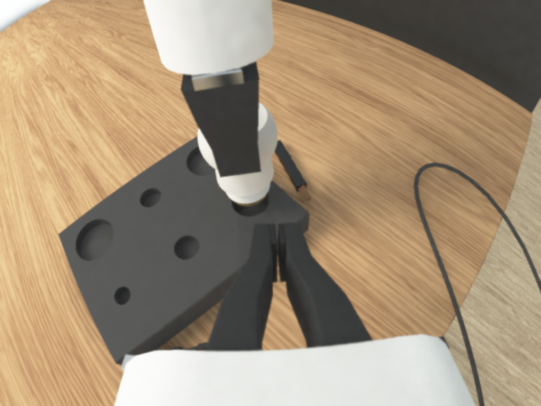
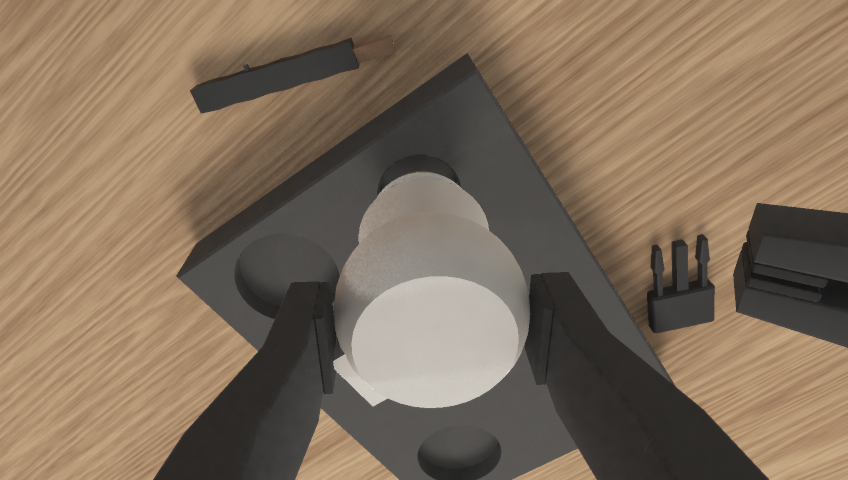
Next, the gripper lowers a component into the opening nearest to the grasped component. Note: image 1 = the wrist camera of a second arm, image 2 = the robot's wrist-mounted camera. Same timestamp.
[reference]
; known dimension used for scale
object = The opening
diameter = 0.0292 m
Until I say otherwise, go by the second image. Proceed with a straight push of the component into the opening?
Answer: Yes. It's lined up and straight, so push it straight in.
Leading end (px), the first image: (248, 191)
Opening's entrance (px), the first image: (250, 200)
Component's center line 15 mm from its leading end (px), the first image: (246, 179)
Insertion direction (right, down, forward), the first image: [0.06, 0.55, 0.83]
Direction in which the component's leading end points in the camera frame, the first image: [0.06, 0.55, 0.83]
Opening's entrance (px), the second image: (419, 194)
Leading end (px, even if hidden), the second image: (420, 208)
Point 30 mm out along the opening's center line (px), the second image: (423, 233)
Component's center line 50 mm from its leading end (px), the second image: (429, 288)
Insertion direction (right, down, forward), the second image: [-0.04, -0.49, 0.87]
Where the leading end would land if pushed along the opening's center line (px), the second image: (419, 194)
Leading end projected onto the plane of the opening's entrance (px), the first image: (250, 200)
